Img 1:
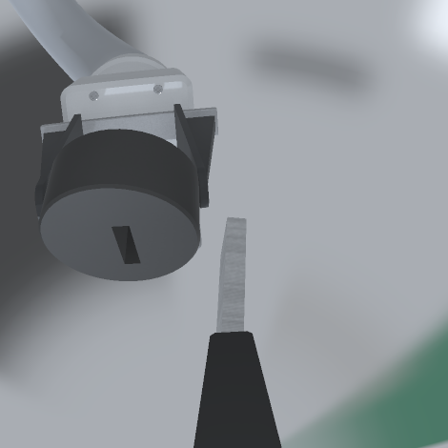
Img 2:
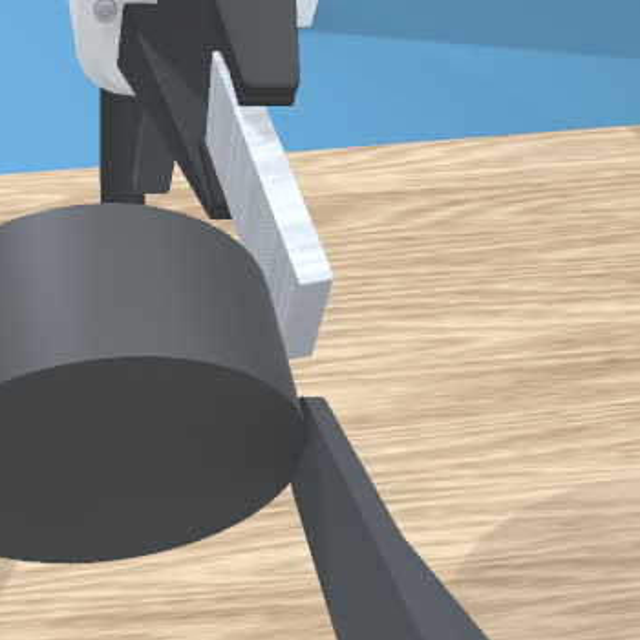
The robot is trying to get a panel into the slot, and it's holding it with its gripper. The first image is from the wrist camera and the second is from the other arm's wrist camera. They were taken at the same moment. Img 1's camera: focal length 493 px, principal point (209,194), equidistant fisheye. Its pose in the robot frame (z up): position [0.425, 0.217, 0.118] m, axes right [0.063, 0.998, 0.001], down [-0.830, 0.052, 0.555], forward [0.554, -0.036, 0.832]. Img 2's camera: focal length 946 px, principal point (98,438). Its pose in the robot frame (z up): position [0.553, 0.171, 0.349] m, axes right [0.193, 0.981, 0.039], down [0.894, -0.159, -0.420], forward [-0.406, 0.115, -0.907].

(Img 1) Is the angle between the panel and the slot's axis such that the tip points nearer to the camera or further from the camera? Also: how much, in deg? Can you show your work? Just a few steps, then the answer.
If it were straight, the panel would be seen about 54° from end-on
It's seen about 57° from end-on
Its rear end leans 57 - 54 = 3° further from the camera, so its tip points nearer to the camera
Answer: Nearer, 3°
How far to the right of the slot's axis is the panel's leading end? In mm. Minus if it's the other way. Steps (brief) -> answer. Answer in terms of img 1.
Tip at (232,238), slot at (126,246)
Gap along the axis ≈ 6.2 mm
Pushed straight in, it lands at (231,219)
Its miss has a component of 104.6 px to the right
Scale that way ≈ 3.53 px/mm
Offset = 104.6 / 3.53 = 29.6 mm
Answer: +29.6
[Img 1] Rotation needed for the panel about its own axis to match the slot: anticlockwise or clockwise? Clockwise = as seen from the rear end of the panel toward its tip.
Anticlockwise
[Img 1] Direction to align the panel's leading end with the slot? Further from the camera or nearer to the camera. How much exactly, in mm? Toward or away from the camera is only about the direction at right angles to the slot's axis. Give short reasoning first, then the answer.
Tip at (232,238), slot at (126,246)
Gap along the axis ≈ 6.2 mm
Pushed straight in, it lands at (231,219)
Its miss has a component of 28.2 px nearer to the camera
Scale that way ≈ 2.08 px/mm
Offset = 28.2 / 2.08 = 13.6 mm
Answer: Further, 13.6 mm
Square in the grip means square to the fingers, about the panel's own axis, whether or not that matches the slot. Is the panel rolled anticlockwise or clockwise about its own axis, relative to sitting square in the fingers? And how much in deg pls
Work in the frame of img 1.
Clockwise, 7°
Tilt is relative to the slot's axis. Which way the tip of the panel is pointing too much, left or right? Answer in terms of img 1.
It points too much to the right.
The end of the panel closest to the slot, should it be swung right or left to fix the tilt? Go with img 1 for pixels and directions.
It should be swung left.
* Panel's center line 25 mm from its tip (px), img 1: (229,324)
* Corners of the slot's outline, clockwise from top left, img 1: (111,226), (129,225), (140,263), (124,264)
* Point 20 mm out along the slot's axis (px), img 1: (121,306)
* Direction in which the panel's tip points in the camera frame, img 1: [0.06, -0.78, 0.62]
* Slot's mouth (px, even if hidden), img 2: (105,319)
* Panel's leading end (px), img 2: (306,322)
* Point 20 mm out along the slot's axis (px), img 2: (89,208)
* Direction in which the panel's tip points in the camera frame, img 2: [0.19, 0.86, -0.48]
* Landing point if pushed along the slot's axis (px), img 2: (316,356)
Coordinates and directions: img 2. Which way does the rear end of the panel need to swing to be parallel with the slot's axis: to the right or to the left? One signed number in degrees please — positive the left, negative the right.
-4
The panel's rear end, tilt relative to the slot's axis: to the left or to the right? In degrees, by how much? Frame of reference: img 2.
Left, 4°
